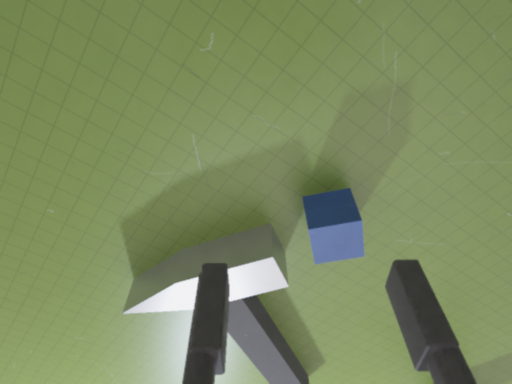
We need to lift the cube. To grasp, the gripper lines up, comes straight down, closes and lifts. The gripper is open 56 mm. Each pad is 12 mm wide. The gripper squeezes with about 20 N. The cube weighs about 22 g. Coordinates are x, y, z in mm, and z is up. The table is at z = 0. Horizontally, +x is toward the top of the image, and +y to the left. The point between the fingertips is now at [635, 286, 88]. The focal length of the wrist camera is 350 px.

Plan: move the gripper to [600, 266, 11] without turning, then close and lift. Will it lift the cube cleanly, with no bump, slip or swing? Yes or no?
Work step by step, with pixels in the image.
Open fingertips: [272, 210] and [368, 208]
Their height above the table: 11 mm
Way in: clear.
The fingers overlap it by 18 mm from their tips.
Width at the pads: 31 mm
Once gripped, the pads press on it about 5° from head-on.
Weight: about 22 g
Center of mass: [332, 225], 11 mm horizontally from the middle of where it's gripped
The pads can hold that.
Answer: Yes

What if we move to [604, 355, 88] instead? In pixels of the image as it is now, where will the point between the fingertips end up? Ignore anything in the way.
[130, 325]

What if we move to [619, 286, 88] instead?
[304, 301]

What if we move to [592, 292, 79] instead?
[283, 321]

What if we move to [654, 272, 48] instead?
[334, 168]

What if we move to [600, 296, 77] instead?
[275, 306]

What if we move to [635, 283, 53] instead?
[304, 211]

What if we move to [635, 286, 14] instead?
[290, 161]
